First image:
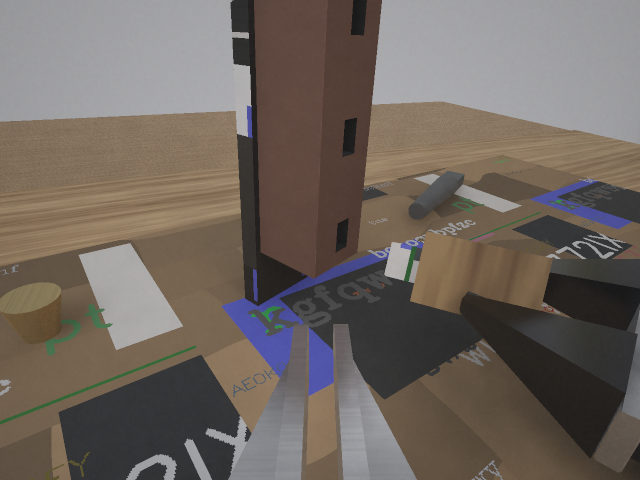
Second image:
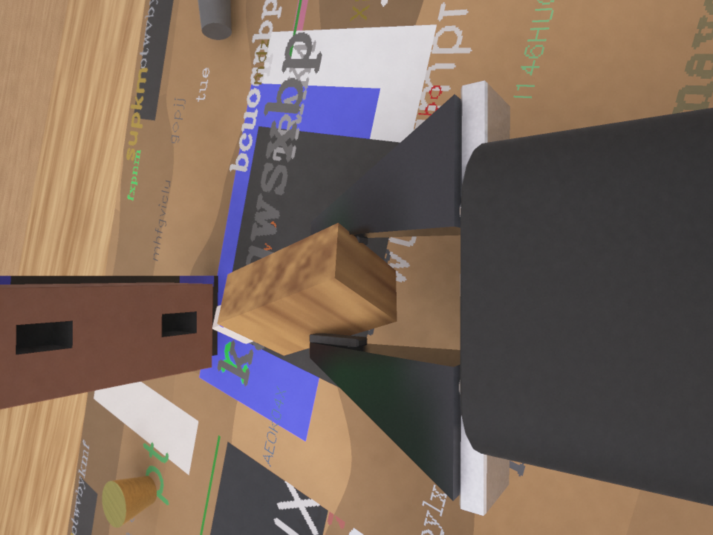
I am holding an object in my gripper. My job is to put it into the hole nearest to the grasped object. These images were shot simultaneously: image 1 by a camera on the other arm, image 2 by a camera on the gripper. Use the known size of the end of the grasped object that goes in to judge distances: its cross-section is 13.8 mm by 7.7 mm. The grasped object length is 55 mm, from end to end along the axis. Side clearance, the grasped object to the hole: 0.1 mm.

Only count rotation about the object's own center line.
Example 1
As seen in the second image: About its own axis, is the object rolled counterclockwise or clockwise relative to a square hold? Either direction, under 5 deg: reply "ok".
clockwise

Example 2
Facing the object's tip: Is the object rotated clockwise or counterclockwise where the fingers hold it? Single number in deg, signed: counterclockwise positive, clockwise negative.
+27.8

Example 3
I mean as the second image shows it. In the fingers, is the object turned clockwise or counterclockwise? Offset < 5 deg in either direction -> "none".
clockwise
